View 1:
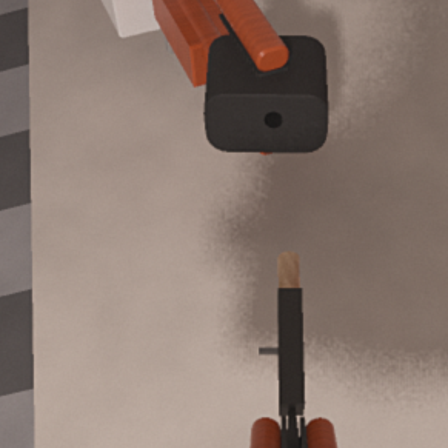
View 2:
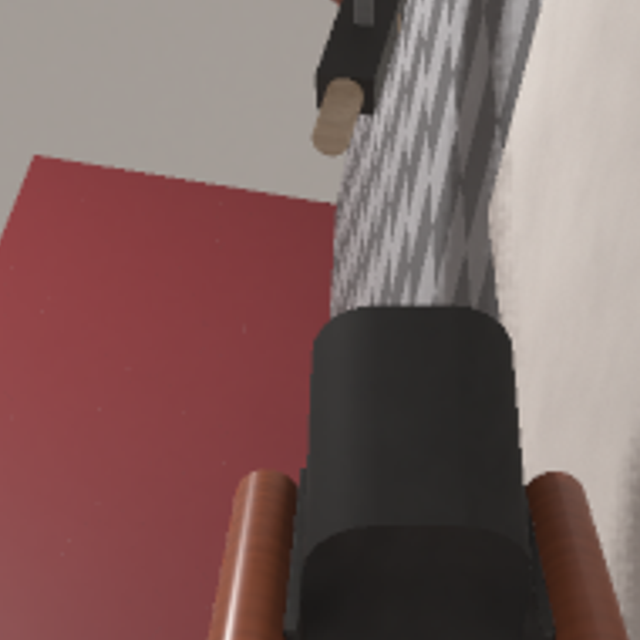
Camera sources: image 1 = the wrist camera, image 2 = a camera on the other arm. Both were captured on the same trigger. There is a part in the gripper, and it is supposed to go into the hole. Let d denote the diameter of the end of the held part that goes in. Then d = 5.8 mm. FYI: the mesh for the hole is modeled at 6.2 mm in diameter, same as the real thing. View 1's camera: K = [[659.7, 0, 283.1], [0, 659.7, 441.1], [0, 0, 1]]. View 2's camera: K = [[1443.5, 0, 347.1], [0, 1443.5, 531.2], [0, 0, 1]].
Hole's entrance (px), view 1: [273, 120]
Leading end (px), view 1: [288, 257]
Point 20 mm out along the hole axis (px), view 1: [273, 162]
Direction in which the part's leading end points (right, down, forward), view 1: [-0.02, -0.96, 0.29]
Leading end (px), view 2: [330, 140]
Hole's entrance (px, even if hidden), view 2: [389, 446]
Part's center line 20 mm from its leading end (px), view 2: [354, 67]
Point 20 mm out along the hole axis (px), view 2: [388, 331]
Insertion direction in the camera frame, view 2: [-0.01, 0.77, -0.63]
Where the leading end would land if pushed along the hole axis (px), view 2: [318, 470]
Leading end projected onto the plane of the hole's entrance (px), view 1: [287, 96]
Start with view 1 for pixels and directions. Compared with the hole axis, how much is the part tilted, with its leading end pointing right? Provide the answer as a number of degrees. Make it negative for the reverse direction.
-1
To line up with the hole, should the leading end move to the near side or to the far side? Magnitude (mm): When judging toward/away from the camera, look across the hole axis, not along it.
8.5 mm to the far side
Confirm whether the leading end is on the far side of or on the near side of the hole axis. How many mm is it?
8.5 mm to the near side
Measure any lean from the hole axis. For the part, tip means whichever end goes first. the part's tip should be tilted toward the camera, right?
no
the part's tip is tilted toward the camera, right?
yes
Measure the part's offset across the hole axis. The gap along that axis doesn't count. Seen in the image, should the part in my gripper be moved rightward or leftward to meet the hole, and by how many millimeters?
Leftward, 4.5 mm
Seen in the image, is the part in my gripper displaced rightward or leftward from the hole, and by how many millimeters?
Rightward, 4.5 mm
